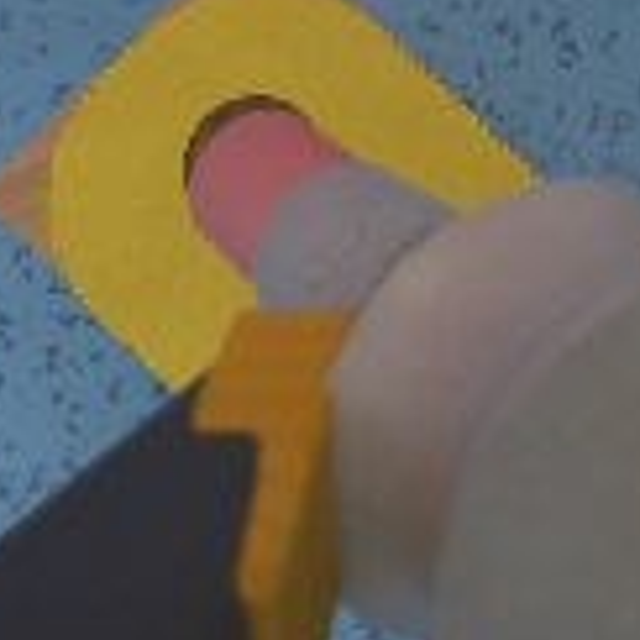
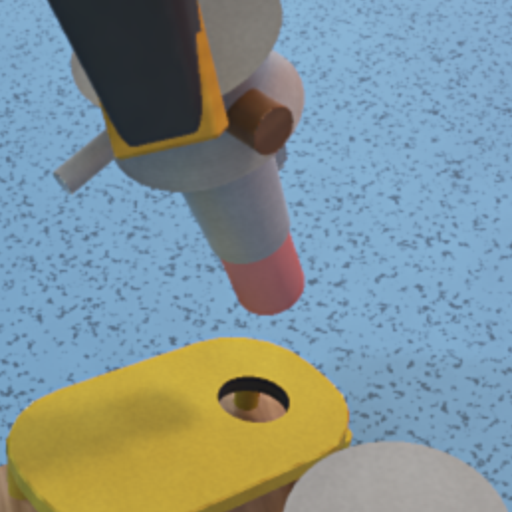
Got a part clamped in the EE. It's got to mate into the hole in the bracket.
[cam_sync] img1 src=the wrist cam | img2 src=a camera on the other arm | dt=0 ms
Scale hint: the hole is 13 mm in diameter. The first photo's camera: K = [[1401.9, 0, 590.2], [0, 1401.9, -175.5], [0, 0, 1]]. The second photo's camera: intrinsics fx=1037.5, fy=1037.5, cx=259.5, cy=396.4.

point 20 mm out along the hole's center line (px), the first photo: [255, 176]
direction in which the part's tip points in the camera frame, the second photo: [0.23, 0.50, 0.83]
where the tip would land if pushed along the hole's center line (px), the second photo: [253, 399]
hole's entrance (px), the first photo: [254, 164]
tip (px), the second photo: [271, 288]
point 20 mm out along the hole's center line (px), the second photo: [268, 305]
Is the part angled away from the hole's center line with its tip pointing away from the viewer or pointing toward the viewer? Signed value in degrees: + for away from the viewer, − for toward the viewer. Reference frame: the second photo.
22
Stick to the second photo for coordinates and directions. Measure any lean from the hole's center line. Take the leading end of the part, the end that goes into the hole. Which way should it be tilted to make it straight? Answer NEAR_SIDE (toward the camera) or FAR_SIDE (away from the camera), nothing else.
NEAR_SIDE
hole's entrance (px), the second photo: [253, 398]
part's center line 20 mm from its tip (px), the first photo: [372, 278]
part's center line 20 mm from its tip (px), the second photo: [240, 207]
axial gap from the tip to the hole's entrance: 23.4 mm
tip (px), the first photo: [256, 178]
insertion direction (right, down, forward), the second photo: [-0.12, 0.77, 0.62]
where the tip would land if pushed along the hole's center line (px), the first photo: [254, 164]
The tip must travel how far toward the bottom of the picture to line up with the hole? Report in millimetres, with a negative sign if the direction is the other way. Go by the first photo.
0.0
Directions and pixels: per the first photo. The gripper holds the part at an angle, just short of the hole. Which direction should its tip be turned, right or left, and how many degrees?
Right, 23 degrees
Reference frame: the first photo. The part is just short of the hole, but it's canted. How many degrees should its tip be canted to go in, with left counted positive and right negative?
-23°
